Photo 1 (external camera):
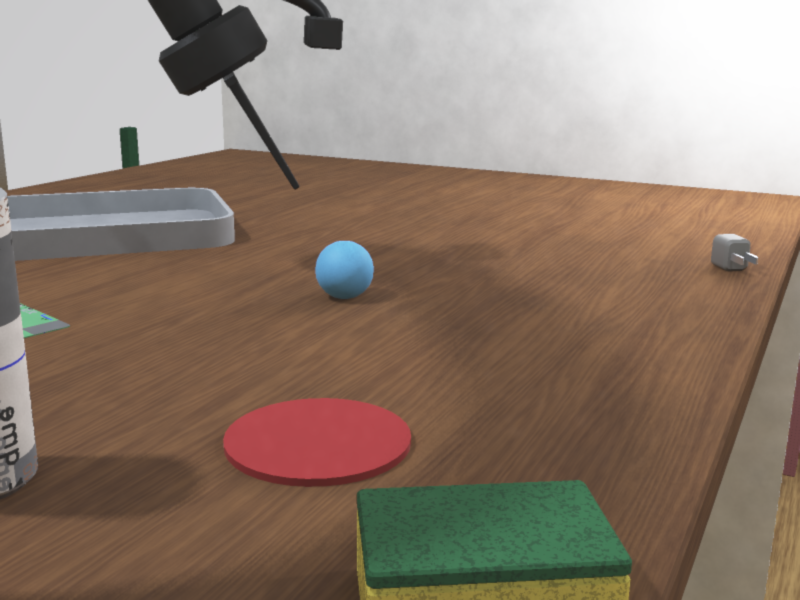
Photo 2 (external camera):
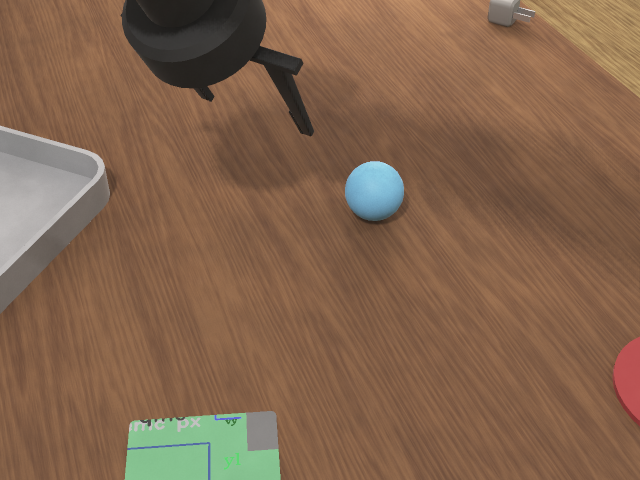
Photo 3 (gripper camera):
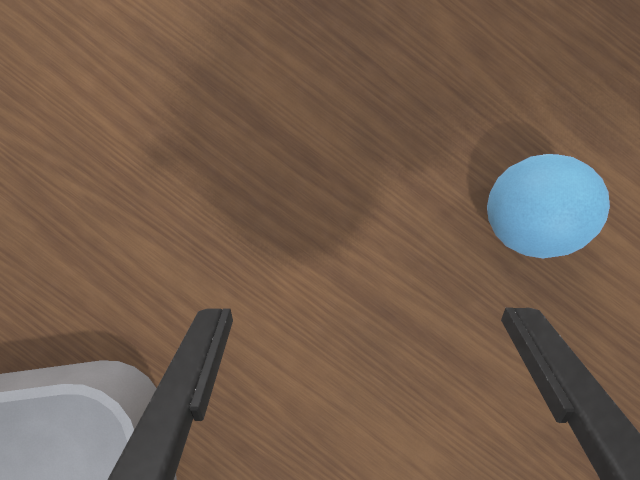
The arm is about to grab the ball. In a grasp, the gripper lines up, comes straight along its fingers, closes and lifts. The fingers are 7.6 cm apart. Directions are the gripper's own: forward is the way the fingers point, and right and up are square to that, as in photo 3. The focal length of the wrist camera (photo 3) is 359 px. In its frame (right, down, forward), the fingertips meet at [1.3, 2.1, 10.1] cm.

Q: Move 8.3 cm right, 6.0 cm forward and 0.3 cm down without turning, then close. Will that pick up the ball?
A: Yes.

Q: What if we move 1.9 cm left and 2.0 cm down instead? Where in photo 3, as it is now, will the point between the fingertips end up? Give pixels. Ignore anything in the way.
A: [300, 359]

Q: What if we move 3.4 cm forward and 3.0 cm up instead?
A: [361, 166]

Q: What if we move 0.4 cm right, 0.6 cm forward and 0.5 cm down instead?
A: [376, 311]

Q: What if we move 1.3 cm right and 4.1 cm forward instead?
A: [392, 235]

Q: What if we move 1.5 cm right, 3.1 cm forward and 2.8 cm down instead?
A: [394, 306]

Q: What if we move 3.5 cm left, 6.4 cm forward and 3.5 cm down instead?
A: [278, 270]
